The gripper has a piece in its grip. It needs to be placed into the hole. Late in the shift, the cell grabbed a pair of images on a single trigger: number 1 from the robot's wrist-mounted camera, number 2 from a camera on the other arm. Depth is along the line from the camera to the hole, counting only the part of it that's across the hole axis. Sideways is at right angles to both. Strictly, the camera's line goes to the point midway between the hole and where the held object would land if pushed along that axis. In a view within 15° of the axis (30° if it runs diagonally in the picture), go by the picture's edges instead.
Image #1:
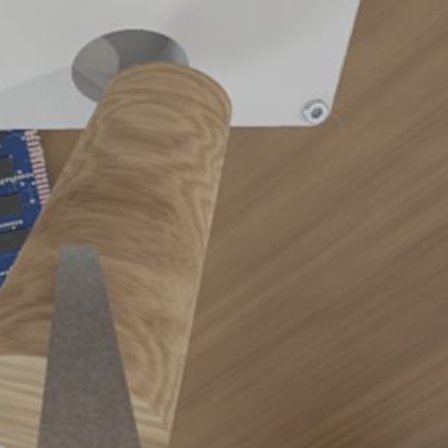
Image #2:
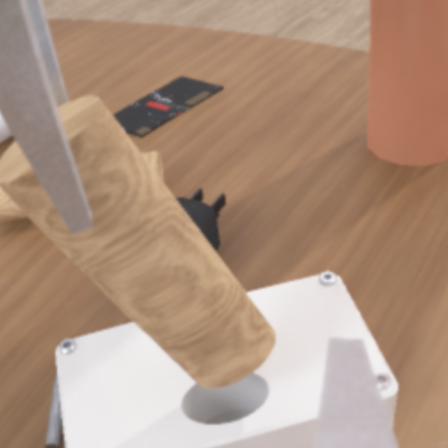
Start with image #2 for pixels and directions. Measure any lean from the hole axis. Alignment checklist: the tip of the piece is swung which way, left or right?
right
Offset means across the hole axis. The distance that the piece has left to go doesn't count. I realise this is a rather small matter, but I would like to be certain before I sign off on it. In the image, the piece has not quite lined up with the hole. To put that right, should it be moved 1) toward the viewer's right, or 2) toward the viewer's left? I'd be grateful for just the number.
2
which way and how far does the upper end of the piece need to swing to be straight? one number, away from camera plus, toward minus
+4°
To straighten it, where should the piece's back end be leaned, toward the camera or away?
It should be leaned away from the camera.
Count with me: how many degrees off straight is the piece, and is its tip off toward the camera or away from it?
4 degrees, away from the camera.
